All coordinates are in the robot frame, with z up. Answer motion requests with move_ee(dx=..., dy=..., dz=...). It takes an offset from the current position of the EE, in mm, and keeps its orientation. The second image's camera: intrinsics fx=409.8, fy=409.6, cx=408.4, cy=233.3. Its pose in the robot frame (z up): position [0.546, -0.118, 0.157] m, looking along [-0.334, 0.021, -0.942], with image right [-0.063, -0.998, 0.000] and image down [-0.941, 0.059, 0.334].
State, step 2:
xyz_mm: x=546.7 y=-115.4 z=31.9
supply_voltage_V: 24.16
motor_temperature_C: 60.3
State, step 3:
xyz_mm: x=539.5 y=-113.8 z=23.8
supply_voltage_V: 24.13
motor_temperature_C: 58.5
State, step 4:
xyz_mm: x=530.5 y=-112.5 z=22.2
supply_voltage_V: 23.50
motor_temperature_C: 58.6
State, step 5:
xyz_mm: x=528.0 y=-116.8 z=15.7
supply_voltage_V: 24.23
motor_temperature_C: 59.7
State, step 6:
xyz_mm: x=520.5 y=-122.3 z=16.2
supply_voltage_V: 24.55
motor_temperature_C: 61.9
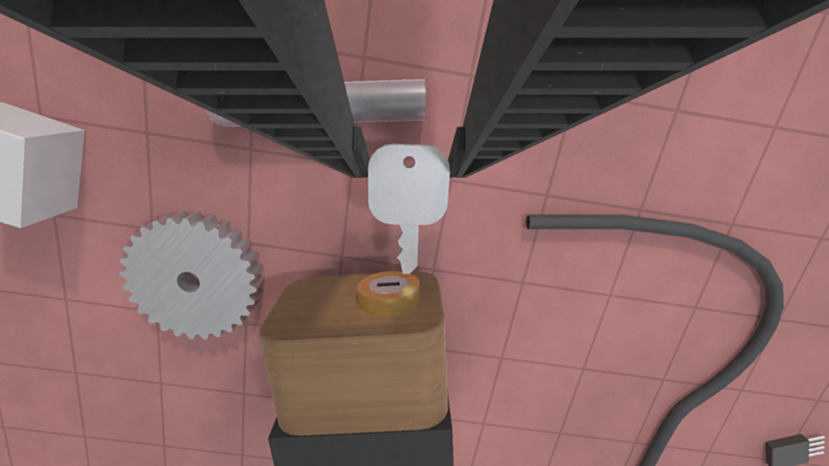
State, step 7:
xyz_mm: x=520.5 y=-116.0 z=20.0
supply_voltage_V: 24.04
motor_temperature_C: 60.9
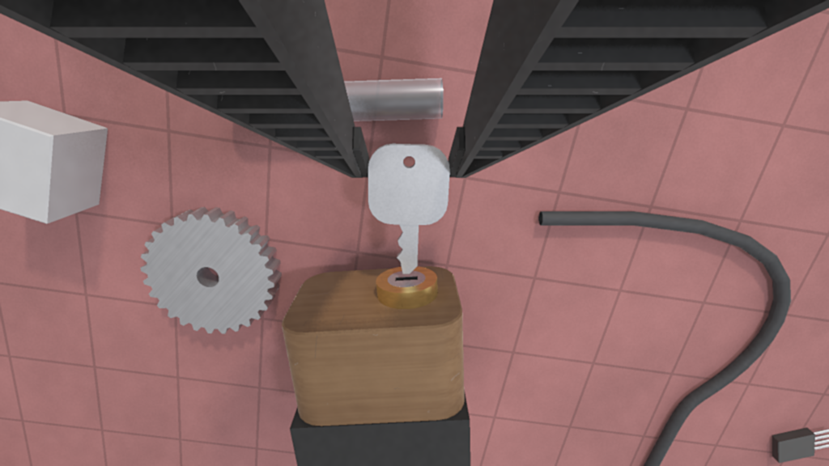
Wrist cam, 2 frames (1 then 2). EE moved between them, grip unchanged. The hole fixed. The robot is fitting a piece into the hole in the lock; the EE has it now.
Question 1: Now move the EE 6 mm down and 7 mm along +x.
move_ee(dx=7.0, dy=0.0, dz=-6.0)
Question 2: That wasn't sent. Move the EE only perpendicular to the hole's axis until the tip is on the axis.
move_ee(dx=0.0, dy=0.1, dz=0.0)
